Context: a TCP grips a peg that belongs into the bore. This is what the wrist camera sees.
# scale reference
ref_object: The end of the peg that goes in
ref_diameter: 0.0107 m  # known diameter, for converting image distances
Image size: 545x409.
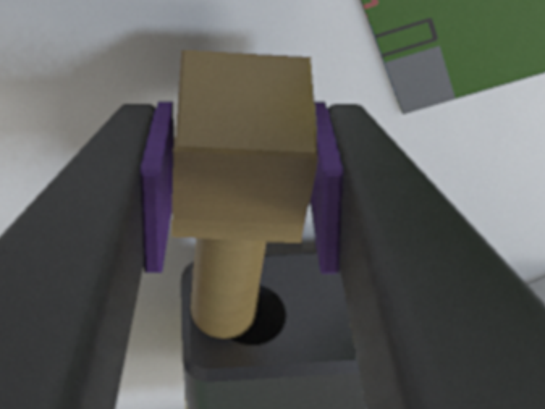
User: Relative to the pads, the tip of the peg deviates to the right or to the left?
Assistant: left

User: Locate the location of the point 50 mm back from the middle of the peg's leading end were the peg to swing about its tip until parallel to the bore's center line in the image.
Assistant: (217, 108)

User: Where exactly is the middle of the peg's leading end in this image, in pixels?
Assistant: (222, 310)

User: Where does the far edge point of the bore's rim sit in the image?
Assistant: (251, 284)

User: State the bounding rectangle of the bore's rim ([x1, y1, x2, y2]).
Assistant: [217, 284, 286, 346]

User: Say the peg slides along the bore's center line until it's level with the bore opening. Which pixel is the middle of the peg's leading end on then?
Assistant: (222, 315)

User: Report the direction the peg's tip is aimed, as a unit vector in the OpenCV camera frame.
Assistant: [-0.07, 0.71, 0.70]

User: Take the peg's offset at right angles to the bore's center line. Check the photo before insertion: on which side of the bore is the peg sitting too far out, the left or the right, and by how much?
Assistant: The left, 5 mm

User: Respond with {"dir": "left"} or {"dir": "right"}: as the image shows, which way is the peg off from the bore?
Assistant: {"dir": "left"}

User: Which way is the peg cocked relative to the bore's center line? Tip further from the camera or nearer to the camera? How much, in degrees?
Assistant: further, 1.3 deg

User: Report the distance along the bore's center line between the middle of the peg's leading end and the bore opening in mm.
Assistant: 2 mm
